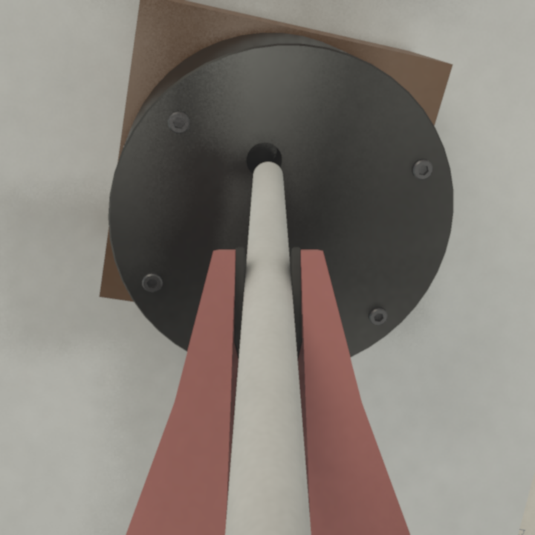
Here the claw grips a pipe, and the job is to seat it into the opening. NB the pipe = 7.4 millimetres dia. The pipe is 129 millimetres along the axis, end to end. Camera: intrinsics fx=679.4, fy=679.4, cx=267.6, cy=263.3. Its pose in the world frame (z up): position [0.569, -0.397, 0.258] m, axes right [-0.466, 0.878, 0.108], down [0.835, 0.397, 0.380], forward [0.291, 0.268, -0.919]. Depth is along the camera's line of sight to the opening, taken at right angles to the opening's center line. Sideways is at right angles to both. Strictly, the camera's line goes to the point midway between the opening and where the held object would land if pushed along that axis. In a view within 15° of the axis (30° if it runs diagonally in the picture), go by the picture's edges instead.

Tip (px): (268, 176)
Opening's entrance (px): (264, 160)
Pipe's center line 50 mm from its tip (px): (268, 246)
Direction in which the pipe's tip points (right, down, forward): [0.00, -0.38, 0.93]
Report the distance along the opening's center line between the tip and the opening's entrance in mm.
Unclear when looking along the axis: probably 0 to 10 mm. A side view would settle it.
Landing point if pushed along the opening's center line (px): (265, 169)
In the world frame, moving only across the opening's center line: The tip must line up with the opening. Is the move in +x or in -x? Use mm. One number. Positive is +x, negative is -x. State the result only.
-2
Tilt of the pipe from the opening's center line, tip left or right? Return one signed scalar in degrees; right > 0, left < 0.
+6
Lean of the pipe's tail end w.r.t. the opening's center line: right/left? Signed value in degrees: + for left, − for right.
+6
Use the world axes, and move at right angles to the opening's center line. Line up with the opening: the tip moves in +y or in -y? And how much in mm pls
-y, 1 mm
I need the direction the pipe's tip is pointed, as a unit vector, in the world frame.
[-0.04, 0.10, -0.99]
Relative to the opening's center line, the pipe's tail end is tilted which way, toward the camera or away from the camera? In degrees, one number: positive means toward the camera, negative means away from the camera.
+3
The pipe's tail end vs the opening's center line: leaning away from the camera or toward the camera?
Toward
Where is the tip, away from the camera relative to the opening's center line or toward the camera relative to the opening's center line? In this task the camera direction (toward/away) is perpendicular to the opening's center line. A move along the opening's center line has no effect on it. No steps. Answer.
Away
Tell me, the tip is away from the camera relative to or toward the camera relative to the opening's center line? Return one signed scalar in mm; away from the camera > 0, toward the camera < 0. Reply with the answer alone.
+2
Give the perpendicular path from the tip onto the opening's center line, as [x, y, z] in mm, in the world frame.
[-2.0, -1.3, 0.0]
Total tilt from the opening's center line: 6°
